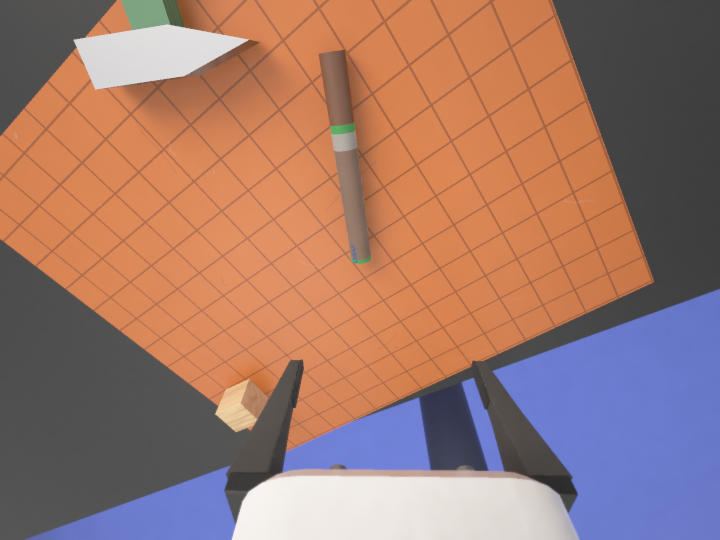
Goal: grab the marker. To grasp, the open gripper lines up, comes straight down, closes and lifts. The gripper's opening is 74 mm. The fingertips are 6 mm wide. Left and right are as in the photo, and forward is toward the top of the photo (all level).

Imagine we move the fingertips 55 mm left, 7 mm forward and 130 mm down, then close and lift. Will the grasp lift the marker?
No

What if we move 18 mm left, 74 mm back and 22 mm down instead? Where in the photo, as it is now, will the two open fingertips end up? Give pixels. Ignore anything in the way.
[288, 428] and [412, 429]

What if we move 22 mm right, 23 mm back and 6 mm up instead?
[353, 409] and [515, 411]
